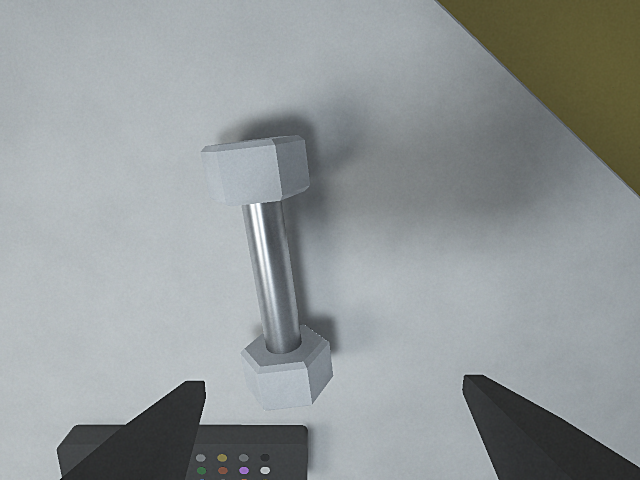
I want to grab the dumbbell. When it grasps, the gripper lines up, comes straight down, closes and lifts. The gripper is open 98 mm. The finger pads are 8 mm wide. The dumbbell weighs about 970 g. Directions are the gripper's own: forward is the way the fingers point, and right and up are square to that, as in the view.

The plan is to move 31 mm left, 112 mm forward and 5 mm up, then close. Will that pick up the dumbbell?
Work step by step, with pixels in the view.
Open fingertips: [199, 270] and [350, 269]
Their height above the table: 18 mm
Way in: clear.
The fingers overlap it by 20 mm from their tips.
Width at the pads: 24 mm
Once gripped, the pads press on it about 5° from head-on.
Weight: about 970 g
Center of mass: [272, 274], 1 mm horizontally from the middle of where it's gripped
The pads can hold that.
Answer: Yes.

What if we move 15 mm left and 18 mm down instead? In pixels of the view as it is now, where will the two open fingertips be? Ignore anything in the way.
[171, 428] and [421, 422]

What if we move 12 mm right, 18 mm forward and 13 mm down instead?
[247, 385] and [471, 380]
